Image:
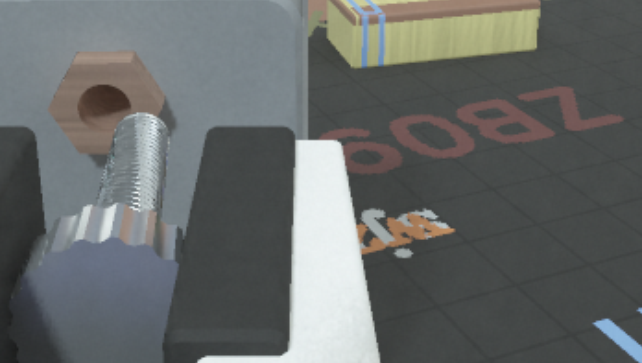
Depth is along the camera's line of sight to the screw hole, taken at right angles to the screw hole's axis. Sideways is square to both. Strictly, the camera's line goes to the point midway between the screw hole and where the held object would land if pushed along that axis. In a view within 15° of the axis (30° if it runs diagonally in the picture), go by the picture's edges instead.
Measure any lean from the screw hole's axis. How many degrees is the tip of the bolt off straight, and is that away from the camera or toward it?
4°, away from the camera

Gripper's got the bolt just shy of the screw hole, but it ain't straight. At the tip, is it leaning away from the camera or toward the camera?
Away

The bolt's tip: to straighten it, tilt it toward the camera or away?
Toward, by 4°.

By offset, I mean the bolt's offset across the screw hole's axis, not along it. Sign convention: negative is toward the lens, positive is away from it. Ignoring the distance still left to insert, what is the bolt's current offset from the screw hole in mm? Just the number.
-5

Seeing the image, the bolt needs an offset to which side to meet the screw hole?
The left

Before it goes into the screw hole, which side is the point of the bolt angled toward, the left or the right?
It's angled toward the left.

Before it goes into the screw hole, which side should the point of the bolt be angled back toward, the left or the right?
It should be angled back toward the right.
